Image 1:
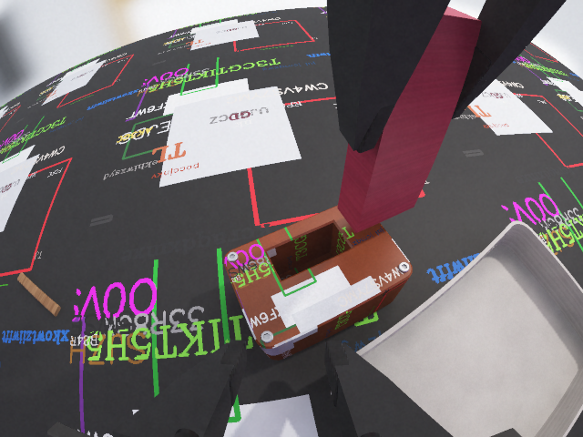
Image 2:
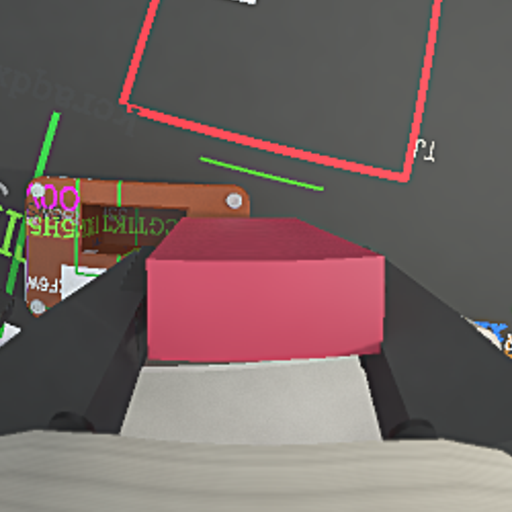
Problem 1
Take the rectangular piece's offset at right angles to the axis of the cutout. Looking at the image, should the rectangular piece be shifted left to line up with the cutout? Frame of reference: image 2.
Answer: Yes
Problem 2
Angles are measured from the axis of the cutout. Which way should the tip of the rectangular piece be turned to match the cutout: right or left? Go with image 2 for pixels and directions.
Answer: Right
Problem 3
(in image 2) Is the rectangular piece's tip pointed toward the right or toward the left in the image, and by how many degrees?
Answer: Toward the left, 3°
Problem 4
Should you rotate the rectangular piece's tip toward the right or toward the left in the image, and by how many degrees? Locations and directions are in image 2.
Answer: Toward the right, 3°
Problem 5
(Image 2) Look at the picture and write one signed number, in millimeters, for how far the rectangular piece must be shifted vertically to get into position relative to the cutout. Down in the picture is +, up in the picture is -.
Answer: -1 mm
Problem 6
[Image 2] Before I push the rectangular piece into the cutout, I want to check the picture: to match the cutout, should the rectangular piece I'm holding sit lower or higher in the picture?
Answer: higher
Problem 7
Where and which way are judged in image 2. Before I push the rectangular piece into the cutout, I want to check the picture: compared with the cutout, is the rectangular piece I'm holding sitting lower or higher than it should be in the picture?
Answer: lower
